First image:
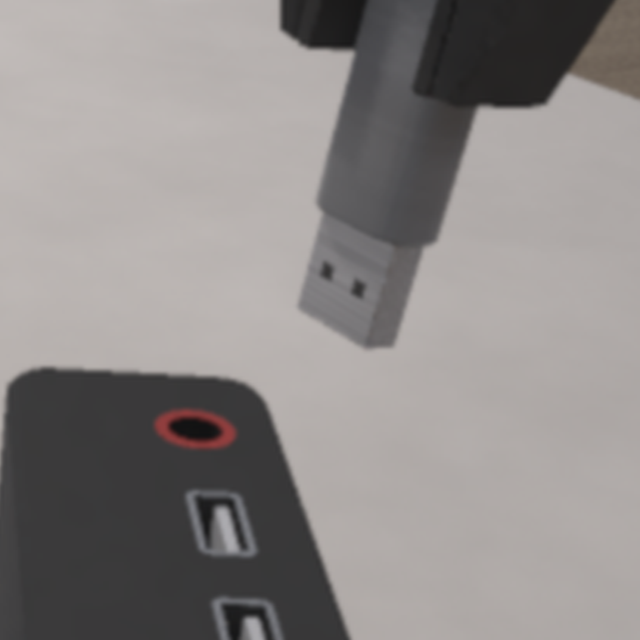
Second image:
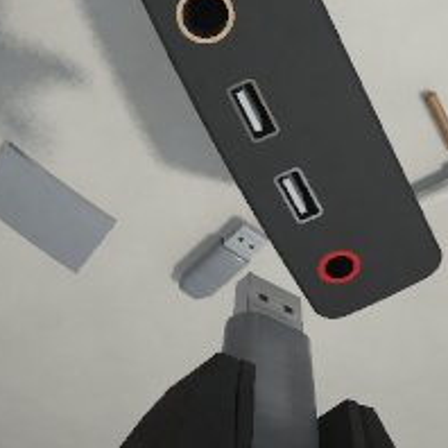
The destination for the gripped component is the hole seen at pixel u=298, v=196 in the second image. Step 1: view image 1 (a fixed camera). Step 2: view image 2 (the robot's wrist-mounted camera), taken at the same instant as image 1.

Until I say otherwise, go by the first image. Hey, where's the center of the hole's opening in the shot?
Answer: (220, 523)
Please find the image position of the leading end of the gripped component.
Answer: (344, 328)
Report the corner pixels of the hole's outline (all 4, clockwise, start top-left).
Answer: (192, 494), (234, 496), (250, 552), (206, 550)
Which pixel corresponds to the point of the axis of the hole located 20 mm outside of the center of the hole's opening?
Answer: (247, 365)
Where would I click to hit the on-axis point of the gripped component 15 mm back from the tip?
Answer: (381, 197)
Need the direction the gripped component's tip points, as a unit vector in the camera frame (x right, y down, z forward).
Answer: [-0.16, 0.87, 0.46]
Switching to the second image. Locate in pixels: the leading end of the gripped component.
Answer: (268, 290)
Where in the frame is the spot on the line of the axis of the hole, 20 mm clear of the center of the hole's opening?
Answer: (310, 240)
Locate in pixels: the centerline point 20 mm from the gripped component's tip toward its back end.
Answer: (267, 367)
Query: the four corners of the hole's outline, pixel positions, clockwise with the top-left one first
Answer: (276, 179), (297, 169), (320, 212), (300, 221)
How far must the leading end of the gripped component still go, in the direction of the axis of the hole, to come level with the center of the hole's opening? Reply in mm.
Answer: 22.5 mm
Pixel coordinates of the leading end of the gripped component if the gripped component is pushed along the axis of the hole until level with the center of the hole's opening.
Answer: (263, 234)
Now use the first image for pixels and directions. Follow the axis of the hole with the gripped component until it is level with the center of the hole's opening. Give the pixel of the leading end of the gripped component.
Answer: (309, 502)
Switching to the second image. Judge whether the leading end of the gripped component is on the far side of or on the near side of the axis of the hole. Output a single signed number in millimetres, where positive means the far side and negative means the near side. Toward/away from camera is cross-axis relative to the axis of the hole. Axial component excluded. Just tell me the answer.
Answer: +8.9
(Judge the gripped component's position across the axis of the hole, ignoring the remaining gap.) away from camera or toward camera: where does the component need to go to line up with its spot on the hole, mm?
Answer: toward camera, 8.9 mm
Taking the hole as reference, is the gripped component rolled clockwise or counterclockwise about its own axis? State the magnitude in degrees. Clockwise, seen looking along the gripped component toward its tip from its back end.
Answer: Counterclockwise, 28.0 degrees
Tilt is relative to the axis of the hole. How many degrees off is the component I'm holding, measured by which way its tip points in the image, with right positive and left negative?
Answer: 4.2°
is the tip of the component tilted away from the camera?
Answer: no
